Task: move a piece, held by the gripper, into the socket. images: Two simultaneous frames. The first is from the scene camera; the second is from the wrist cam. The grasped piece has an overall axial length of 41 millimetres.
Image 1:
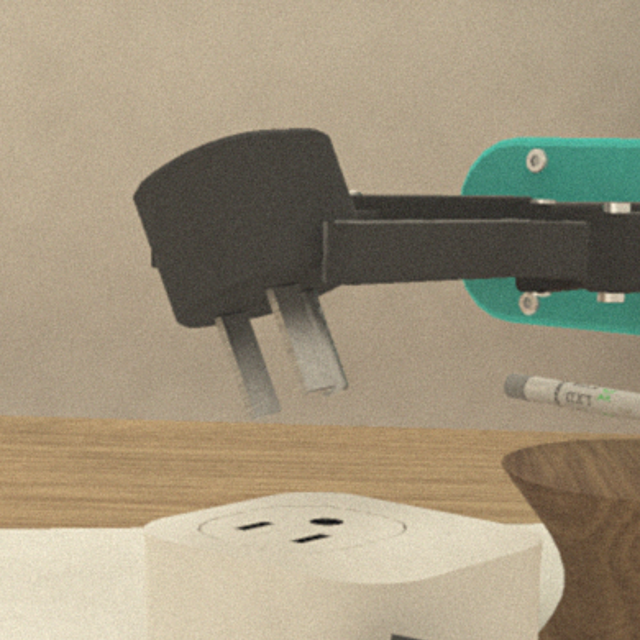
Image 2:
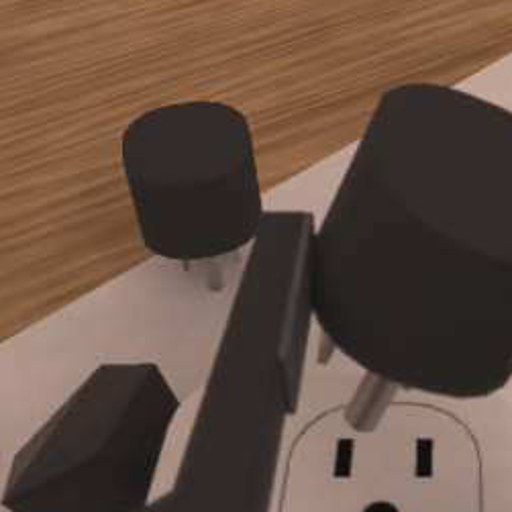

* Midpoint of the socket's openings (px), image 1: [303, 527]
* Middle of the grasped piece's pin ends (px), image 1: [313, 399]
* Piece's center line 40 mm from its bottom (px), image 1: [231, 166]
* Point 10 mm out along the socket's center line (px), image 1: [303, 468]
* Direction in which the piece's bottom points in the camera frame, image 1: [0.33, 0.94, 0.02]
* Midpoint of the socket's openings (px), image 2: [382, 484]
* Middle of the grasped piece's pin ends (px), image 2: [361, 389]
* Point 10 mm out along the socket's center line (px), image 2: [379, 443]
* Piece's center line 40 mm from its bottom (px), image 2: [488, 166]
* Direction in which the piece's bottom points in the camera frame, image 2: [-0.42, 0.75, 0.51]
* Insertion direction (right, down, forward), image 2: [0.00, 0.79, 0.61]
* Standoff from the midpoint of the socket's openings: 21.7 mm
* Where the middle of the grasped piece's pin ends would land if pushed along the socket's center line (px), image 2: [369, 484]
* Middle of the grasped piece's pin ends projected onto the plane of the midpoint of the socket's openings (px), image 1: [311, 529]
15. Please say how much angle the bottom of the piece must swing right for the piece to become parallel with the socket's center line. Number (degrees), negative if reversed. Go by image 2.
25
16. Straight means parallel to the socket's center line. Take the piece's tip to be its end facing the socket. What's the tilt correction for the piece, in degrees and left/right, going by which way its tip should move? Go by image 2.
25° right
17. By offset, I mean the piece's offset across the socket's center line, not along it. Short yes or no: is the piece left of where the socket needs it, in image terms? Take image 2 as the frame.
Yes
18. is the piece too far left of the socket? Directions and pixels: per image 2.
yes
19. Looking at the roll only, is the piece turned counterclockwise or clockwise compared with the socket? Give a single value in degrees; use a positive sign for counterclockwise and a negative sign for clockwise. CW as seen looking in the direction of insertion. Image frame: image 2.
0
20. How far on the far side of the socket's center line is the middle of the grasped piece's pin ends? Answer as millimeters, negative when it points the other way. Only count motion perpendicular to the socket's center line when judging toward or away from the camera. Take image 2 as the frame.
0.3
